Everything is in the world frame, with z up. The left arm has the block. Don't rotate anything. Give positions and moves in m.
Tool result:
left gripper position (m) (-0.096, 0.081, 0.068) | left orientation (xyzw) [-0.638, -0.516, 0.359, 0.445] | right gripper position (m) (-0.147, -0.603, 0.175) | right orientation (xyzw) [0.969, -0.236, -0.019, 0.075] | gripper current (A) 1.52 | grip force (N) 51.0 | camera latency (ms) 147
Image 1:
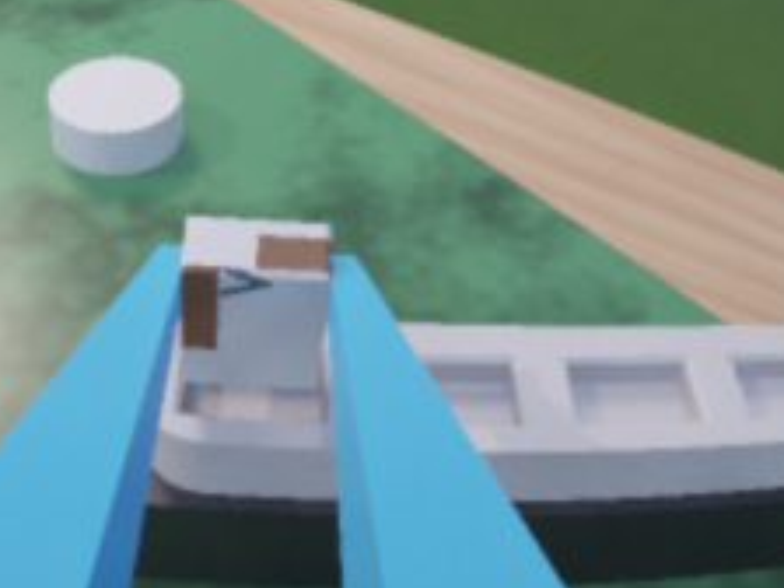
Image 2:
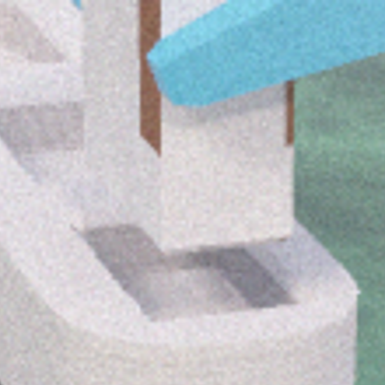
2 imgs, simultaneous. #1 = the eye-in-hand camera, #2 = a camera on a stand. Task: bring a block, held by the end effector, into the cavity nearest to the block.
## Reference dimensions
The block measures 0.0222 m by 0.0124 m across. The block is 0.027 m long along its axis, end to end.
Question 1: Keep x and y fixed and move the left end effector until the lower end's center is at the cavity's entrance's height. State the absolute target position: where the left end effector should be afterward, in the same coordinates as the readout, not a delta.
(-0.096, 0.081, 0.063)

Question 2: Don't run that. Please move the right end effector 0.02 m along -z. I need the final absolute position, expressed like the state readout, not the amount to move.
(-0.147, -0.603, 0.155)

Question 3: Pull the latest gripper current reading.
1.52 A
